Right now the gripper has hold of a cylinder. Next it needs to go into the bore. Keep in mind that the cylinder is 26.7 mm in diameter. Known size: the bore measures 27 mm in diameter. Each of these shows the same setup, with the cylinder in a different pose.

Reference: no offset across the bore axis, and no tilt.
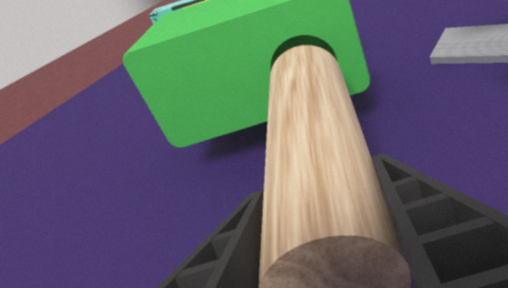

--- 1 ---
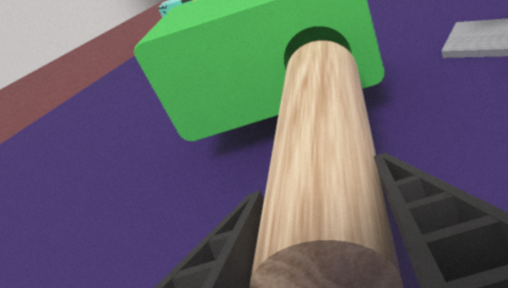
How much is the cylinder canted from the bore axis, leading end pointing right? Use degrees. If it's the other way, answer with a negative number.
+5

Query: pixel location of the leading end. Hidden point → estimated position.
[322, 74]

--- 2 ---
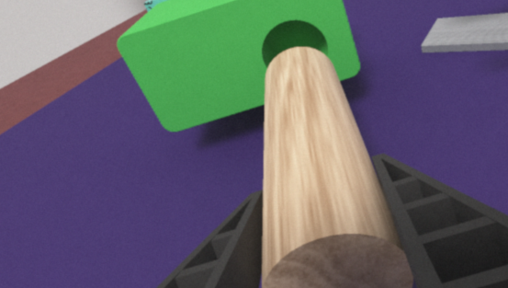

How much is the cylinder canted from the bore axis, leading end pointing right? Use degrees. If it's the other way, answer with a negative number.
-2

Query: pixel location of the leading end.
[301, 80]
